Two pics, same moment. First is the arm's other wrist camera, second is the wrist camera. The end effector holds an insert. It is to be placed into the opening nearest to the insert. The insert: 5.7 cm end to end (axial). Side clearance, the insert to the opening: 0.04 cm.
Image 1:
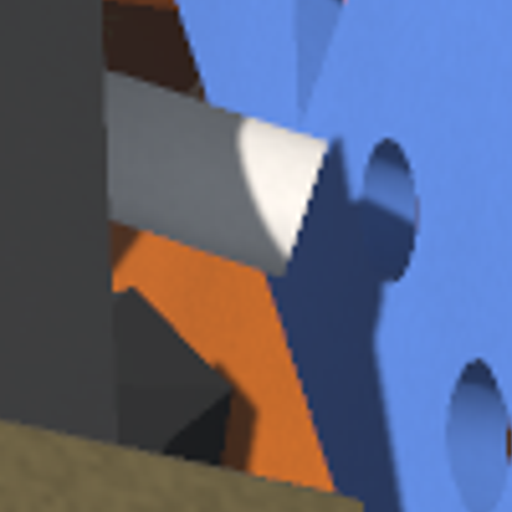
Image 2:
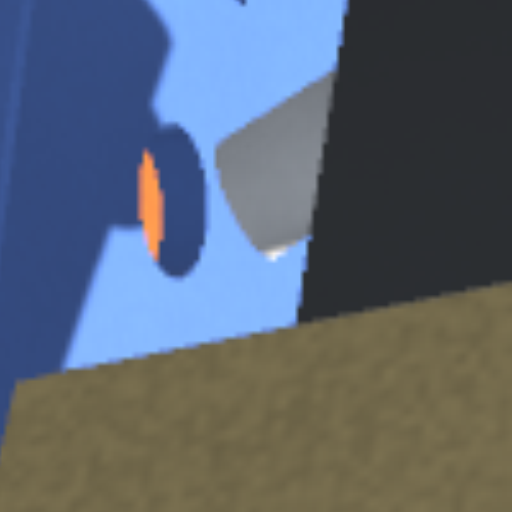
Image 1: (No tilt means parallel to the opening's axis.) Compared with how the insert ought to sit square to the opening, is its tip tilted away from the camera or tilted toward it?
Toward it
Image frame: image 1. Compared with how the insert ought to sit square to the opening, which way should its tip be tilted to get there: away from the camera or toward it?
Away from the camera
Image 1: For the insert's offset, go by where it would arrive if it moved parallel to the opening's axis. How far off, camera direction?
0.8 mm too close to the camera.
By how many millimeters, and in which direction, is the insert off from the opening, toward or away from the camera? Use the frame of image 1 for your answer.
0.8 mm toward the camera
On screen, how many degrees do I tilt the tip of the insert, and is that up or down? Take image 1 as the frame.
11°, up
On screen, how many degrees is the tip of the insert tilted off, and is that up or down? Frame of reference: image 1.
11°, down
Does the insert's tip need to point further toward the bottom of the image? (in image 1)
No
